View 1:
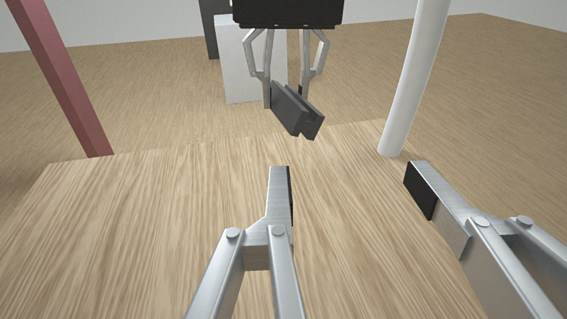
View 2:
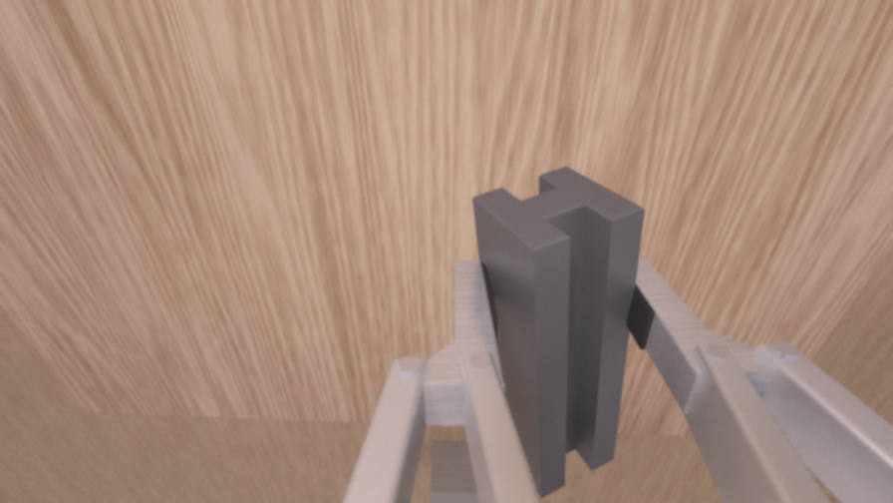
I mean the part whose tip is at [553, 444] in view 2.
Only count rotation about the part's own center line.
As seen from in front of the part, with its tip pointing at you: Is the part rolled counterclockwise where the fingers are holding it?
no
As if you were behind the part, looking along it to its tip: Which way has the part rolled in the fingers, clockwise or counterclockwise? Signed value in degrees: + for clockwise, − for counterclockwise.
-21
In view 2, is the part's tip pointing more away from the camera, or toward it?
away
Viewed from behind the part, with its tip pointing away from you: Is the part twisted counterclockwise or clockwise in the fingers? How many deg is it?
21° counterclockwise
